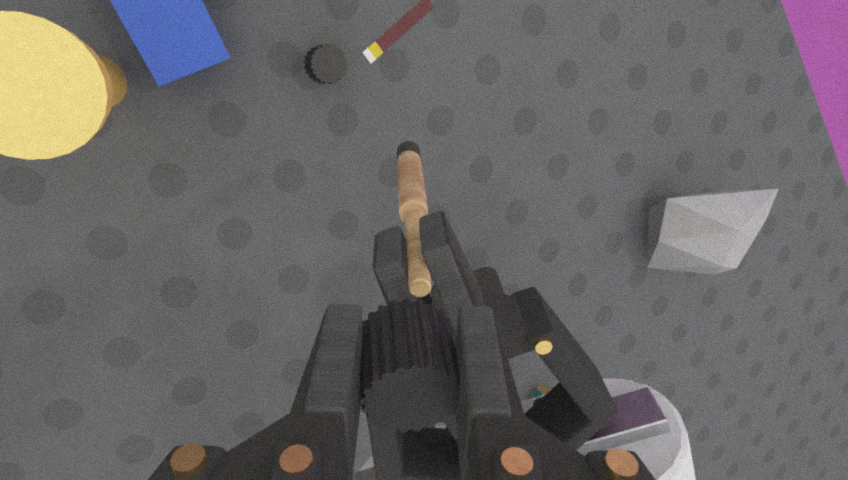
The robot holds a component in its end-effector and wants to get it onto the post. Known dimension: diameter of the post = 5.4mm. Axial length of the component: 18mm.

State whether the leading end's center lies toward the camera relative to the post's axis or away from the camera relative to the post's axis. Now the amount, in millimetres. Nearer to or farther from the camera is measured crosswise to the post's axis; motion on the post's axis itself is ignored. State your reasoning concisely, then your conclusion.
Leading end at (405, 332), post at (420, 288)
Gap along the axis ≈ 12.7 mm
Pushed straight on, it lands at (403, 298)
Its miss has a component of 8.9 px away from the camera
Scale that way ≈ 3.44 px/mm
Offset = 8.9 / 3.44 = 2.6 mm
=> away, 2.6 mm
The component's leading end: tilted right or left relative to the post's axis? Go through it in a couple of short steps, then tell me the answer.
Leading end at (405, 332)
10 mm back along its center line: (409, 368)
If it were straight, that would be at (406, 364)
The difference has a component of 2.7 px right
At about 4.91 px/mm, that's 2.7 / 4.91 = 0.5 mm
Its tail end leans asin(0.5 / 10) = 3° that way, so its leading end points left
=> left
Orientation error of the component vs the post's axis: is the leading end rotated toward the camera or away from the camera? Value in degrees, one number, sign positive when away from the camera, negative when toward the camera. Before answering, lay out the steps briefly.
If it were straight, the component would be seen about 39° from end-on
It's seen about 46° from end-on
Its tail end leans 46 - 39 = 7° away from the camera, so its leading end points toward the camera
=> -7
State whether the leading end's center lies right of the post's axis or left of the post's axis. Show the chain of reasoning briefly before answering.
Leading end at (405, 332), post at (420, 288)
Gap along the axis ≈ 12.7 mm
Pushed straight on, it lands at (403, 298)
Its miss has a component of 16.9 px left
Scale that way ≈ 4.18 px/mm
Offset = 16.9 / 4.18 = 4.0 mm
=> left
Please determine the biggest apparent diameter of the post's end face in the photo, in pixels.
19 px
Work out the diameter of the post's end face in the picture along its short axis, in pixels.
15 px
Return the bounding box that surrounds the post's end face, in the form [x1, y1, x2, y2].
[410, 280, 429, 296]
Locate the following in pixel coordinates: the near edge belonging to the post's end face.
(419, 280)
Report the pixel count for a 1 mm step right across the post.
4.2
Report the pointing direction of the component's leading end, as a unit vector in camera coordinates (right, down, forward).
[-0.11, -0.58, 0.80]
